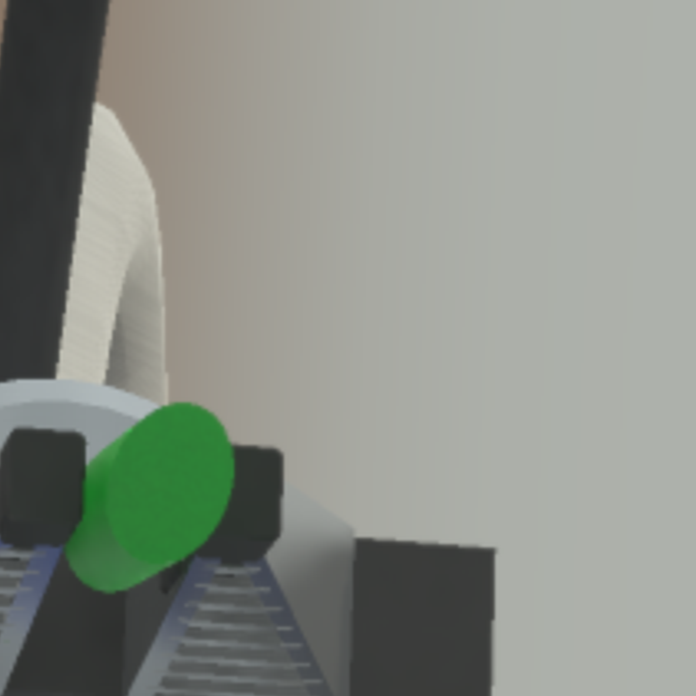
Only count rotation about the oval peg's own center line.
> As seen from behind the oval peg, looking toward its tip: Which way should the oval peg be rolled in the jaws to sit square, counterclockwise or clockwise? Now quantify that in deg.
clockwise, 17 degrees
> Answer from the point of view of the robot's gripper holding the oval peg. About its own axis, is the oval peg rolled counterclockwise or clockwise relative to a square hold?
counterclockwise
